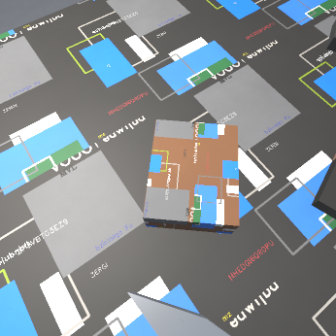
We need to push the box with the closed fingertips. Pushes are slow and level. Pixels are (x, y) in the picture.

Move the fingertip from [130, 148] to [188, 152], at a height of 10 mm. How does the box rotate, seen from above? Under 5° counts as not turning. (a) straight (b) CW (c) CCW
b
